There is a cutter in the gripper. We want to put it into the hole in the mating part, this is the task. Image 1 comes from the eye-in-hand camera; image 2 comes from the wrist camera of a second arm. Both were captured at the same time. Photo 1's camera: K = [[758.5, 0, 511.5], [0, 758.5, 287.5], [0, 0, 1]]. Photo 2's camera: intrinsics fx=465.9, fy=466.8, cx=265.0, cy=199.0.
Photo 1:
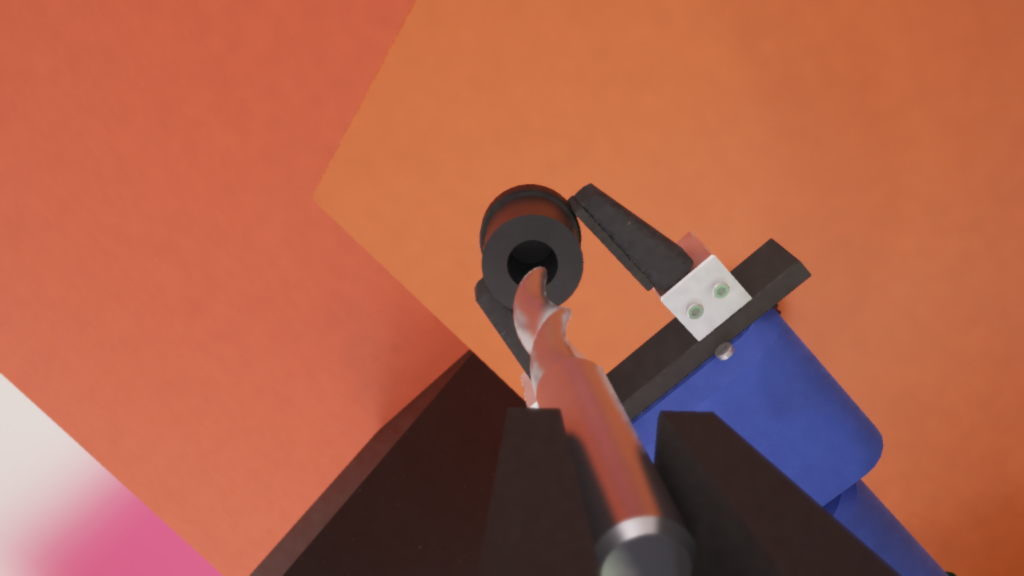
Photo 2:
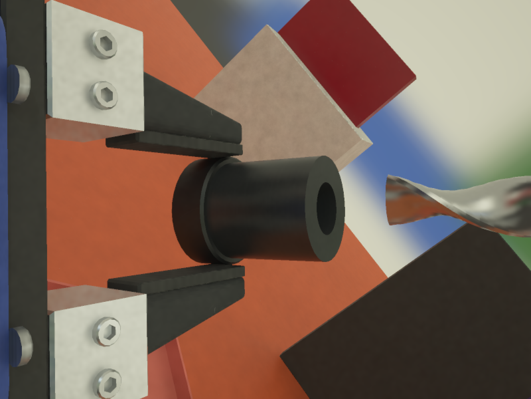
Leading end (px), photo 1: [530, 288]
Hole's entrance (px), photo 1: [532, 264]
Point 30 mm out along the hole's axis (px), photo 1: [536, 308]
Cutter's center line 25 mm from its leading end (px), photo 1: [548, 331]
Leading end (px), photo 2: [389, 200]
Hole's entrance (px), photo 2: [326, 208]
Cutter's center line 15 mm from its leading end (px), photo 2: [472, 204]
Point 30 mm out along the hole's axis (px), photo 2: [484, 205]
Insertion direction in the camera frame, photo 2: [-0.87, 0.03, 0.49]
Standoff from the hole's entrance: 13 mm
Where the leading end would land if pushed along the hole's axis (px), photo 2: [325, 202]
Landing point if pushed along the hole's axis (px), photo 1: [529, 270]
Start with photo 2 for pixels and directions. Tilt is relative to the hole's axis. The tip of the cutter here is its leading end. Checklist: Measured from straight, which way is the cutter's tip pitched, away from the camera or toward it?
The tip is pitched 4° away from the camera.
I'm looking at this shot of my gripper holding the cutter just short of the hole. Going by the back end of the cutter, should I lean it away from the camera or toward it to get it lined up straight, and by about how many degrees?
Away from the camera, 4°
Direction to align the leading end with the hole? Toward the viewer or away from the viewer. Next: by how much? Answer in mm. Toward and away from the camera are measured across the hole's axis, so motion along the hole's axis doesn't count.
Away, 1 mm
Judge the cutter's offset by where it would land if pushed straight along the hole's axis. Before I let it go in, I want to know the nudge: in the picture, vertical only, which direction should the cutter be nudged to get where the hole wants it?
Down
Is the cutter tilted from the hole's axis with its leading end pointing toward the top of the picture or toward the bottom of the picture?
Up
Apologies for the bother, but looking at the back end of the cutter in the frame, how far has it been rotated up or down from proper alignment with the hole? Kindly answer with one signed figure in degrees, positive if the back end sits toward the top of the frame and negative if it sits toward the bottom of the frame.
-4°
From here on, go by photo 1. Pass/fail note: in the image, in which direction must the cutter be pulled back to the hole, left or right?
Right
